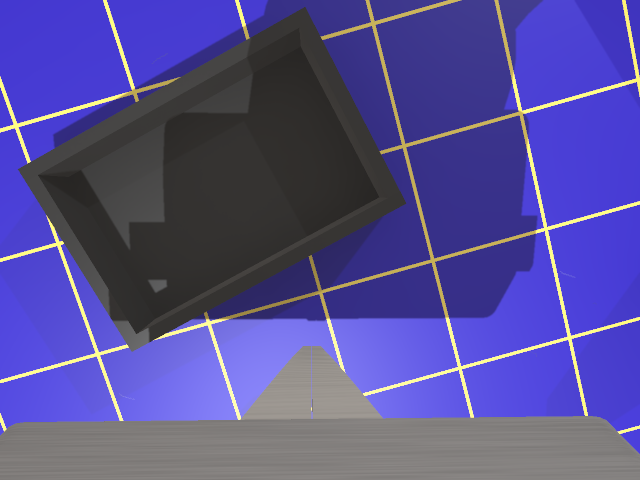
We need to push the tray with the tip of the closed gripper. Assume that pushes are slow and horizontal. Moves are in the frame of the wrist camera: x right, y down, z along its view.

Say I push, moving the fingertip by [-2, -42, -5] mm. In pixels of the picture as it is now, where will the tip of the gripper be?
[305, 215]

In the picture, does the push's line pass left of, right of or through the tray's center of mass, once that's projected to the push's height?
Right of it

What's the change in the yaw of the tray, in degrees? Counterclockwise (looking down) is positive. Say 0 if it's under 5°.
13

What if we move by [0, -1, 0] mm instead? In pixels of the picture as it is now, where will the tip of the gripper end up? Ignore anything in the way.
[311, 349]
